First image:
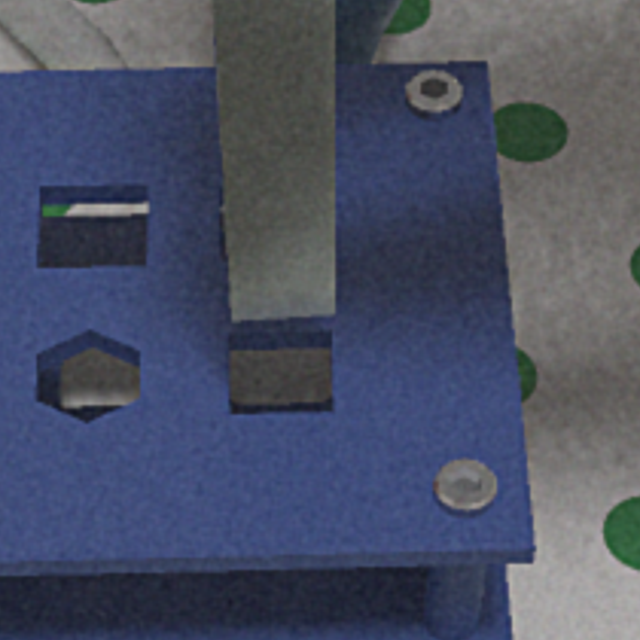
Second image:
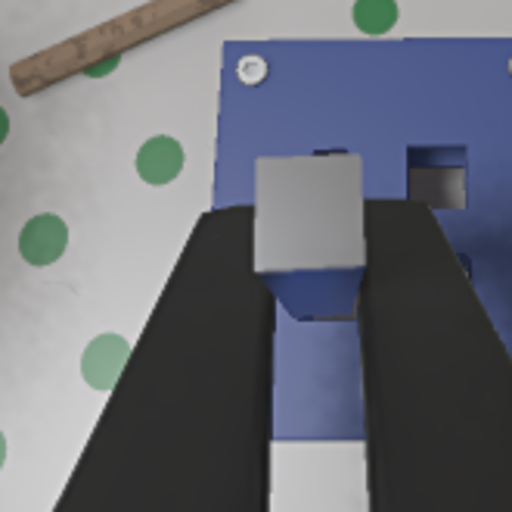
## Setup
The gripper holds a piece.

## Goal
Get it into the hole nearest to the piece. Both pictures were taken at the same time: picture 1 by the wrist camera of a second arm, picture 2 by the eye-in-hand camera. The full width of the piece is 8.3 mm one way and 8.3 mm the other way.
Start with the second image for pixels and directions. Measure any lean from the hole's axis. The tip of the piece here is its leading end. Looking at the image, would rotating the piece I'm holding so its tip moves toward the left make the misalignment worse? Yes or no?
Yes
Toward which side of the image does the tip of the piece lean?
Left
